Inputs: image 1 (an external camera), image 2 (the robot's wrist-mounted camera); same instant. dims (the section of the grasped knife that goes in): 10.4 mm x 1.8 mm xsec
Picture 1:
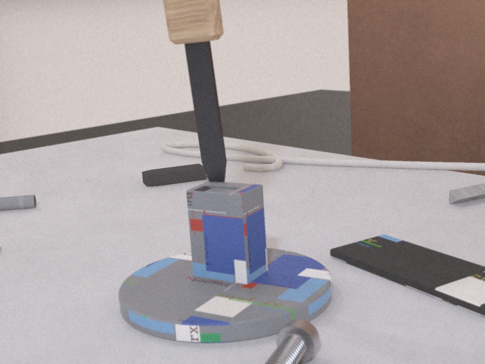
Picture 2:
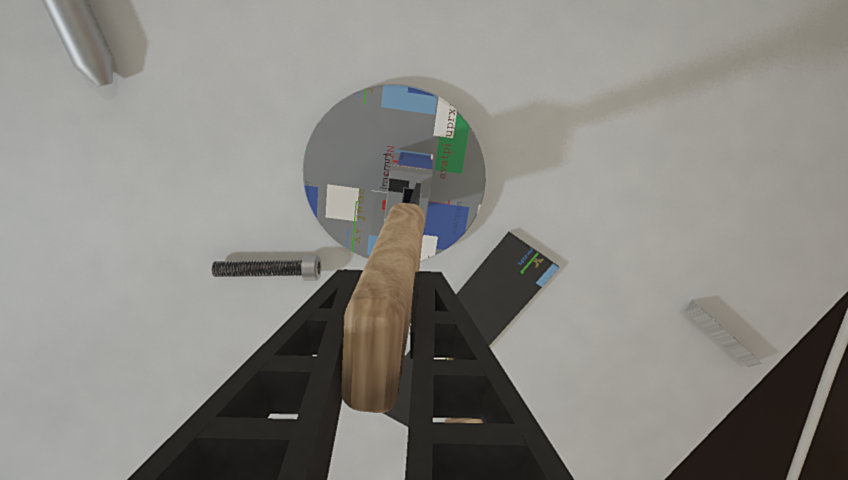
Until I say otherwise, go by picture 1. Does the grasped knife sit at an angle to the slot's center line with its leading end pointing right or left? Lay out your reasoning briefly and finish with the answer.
Leading end at [217, 181]
50 mm back along its center line: [198, 54]
If it were straight, that would be at [207, 53]
The difference has a component of 8.8 px left
At about 2.65 px/mm, that's 8.8 / 2.65 = 3.3 mm
Its tail end leans asin(3.3 / 50) = 4° that way, so its leading end points right
So: right
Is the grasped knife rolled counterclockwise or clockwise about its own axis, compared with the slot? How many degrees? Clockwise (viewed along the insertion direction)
2° counterclockwise
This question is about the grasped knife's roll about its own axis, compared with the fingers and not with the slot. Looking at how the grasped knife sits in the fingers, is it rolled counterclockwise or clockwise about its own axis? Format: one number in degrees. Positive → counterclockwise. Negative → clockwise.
-4
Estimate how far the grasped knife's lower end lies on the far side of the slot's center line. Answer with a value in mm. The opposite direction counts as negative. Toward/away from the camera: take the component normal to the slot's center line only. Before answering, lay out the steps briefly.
Picture 1: leading end at [217, 181], slot at [224, 187]
Picture 2: leading end at [418, 191], slot at [407, 204]
Let g be the gap along the axis, d the offset away from picture 1's camera, and s the offset to the right in picture 1
s ≈ -2.7 mm
In picture 1 it looks 2.3 mm out along the axis: 0.97 g + 0.23 d = 2.3
In picture 2 it looks 3.6 mm across the axis (right is positive): 0.82 d + 0.58 s = 3.6
Solving: g = 0.9 mm, d = 6.3 mm
So: 6.3
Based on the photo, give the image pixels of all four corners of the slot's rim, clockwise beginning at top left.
[208, 187], [213, 185], [240, 187], [235, 189]
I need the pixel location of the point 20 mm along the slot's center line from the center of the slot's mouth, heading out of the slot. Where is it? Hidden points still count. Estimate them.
[220, 136]
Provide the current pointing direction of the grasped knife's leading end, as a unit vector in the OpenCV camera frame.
[0.13, 0.96, 0.24]
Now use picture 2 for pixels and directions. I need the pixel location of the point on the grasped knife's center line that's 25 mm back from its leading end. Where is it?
[413, 209]
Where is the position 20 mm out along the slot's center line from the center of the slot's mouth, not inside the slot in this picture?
[404, 222]
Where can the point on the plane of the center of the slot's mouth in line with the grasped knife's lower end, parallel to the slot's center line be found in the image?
[418, 191]
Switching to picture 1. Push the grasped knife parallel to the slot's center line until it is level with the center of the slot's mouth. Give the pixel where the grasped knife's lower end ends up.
[217, 183]
